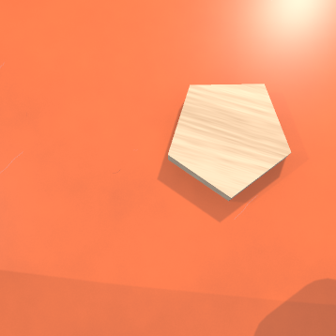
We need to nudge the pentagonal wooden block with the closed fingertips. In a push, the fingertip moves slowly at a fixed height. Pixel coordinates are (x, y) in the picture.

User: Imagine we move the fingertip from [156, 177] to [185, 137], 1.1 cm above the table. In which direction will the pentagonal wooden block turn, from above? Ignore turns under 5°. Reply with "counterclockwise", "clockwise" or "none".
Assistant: clockwise

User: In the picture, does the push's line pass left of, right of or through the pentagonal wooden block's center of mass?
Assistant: Left of it

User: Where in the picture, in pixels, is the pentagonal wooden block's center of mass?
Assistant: [227, 137]

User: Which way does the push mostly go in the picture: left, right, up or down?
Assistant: up
